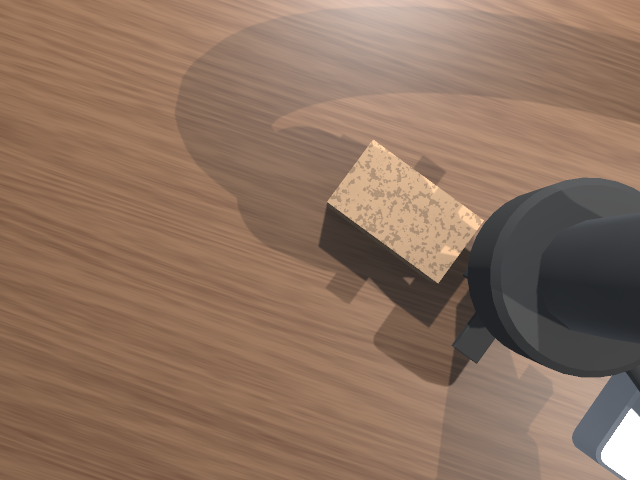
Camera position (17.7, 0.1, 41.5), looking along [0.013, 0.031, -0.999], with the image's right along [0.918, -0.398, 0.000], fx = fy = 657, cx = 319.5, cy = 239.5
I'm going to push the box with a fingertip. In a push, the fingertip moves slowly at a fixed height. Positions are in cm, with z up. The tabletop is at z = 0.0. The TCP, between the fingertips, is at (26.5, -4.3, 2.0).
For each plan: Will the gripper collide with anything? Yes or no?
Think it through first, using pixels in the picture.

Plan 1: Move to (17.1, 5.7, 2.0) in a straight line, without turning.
Path of the gripper's tip: (484, 271) to (273, 180)
Height above the table: 2.0 cm to 2.0 cm
After 1.0 cm, a finger hits the box at (456, 257).
Answer: Yes
